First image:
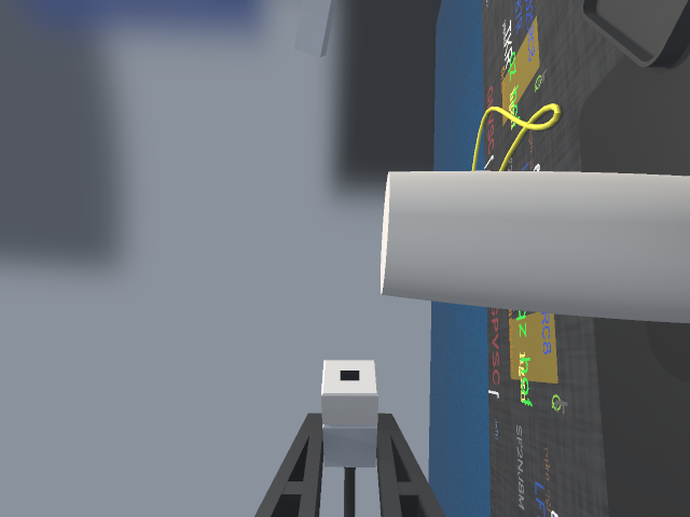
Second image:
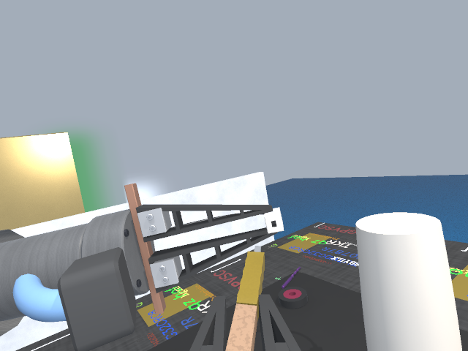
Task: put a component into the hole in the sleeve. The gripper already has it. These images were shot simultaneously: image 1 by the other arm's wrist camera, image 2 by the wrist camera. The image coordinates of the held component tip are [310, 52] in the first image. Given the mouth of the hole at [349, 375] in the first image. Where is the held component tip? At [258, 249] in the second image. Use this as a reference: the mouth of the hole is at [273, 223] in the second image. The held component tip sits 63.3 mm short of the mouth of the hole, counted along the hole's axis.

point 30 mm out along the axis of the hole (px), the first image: [349, 253]
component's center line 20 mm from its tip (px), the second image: [252, 279]
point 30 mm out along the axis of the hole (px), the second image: [273, 236]
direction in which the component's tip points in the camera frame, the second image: [0.18, -0.33, 0.93]
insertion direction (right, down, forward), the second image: [0.14, -0.07, 0.99]
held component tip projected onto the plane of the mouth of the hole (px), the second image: [263, 217]
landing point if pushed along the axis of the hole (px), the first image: [324, 395]
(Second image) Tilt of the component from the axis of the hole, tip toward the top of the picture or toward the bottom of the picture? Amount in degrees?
15° up
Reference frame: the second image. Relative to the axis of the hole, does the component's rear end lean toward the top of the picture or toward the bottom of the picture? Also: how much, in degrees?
15° down
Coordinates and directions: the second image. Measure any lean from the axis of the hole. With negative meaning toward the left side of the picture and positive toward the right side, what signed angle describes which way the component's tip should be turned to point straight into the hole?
-2°
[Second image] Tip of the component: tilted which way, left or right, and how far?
2° to the right
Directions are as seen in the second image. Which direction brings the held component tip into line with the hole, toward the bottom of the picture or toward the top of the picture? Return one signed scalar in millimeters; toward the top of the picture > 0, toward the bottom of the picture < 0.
-4
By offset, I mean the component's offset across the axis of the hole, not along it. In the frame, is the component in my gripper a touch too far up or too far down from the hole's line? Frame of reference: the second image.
up
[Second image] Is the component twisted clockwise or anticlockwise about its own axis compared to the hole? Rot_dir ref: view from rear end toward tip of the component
clockwise
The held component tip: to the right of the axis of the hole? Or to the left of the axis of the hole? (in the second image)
left
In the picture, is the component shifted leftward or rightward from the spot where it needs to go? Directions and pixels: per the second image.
It's shifted leftward.
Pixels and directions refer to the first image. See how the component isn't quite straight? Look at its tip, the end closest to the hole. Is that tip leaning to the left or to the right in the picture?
Left
